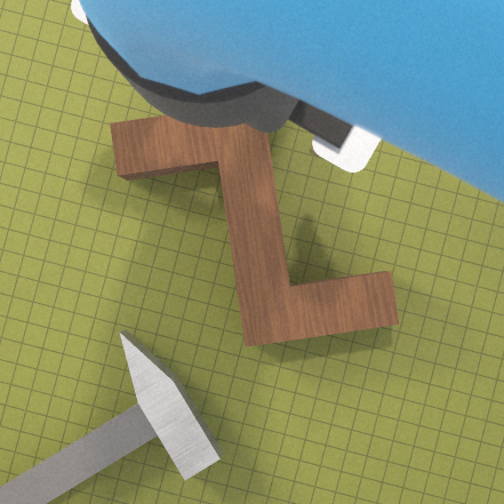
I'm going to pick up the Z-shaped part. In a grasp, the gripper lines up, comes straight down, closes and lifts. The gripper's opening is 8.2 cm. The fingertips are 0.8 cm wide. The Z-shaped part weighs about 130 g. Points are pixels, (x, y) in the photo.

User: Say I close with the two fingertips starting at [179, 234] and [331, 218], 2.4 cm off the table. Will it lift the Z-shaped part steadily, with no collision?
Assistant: Yes.
